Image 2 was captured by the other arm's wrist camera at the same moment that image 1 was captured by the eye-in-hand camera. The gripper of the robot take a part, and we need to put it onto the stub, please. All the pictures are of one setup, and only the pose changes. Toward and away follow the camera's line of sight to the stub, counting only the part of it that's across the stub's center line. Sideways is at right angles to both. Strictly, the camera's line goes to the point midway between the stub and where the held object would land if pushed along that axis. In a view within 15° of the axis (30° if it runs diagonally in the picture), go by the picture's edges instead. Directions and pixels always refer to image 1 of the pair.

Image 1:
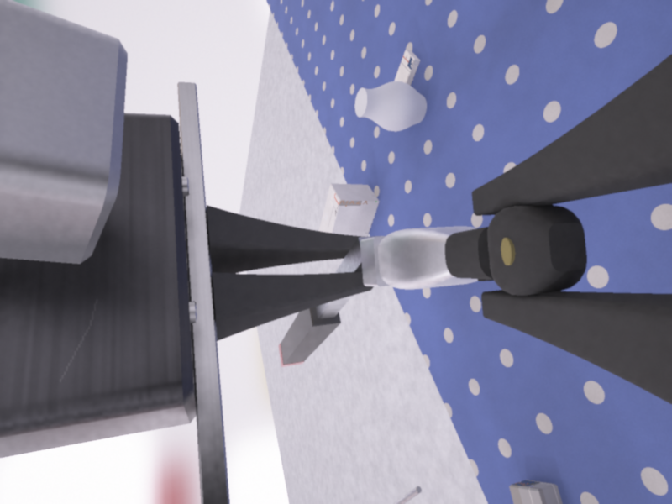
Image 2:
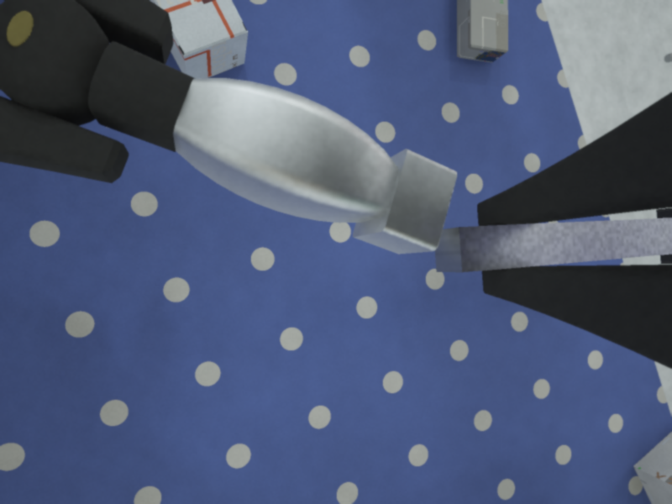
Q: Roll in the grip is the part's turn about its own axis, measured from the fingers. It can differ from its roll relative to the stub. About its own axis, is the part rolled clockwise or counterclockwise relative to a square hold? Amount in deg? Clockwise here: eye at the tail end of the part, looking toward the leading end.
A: 0°
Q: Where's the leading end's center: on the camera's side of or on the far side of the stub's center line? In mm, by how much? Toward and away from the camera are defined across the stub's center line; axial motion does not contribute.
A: Camera's side, 4 mm
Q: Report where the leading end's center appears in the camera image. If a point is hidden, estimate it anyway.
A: [382, 261]
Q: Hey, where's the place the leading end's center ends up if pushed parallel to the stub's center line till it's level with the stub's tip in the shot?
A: [378, 265]
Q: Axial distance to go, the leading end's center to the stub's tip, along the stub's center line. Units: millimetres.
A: 3 mm

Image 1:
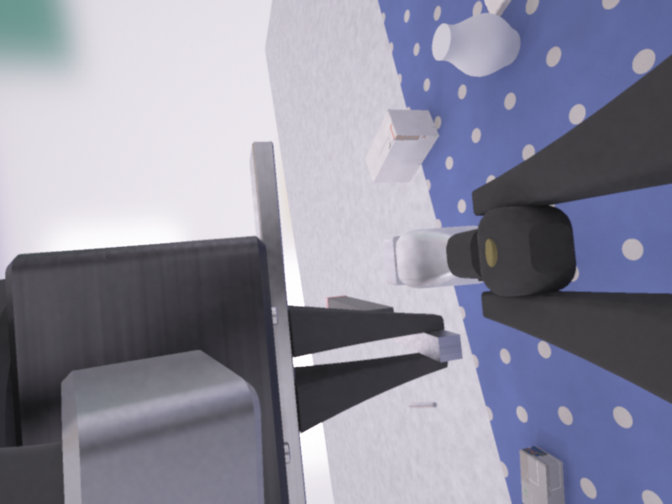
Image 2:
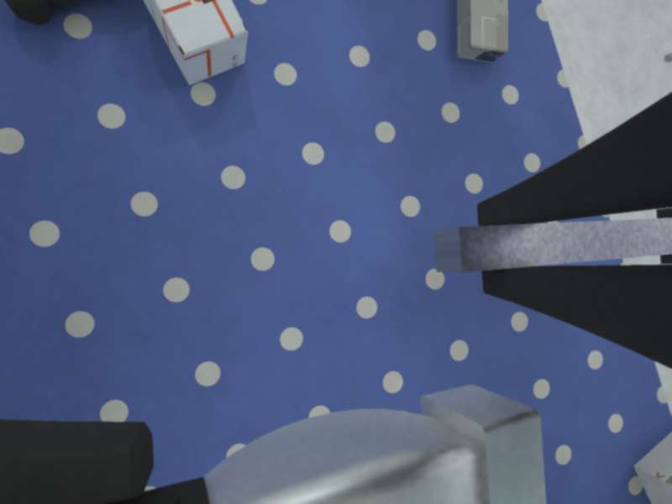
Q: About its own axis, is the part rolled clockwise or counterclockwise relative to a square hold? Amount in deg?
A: 0°
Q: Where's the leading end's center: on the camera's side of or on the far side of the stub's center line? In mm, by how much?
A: Camera's side, 18 mm
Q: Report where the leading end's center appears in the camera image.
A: [406, 260]
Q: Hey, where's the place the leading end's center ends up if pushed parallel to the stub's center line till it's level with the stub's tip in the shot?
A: [405, 260]
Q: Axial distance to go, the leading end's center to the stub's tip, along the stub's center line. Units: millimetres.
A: 1 mm
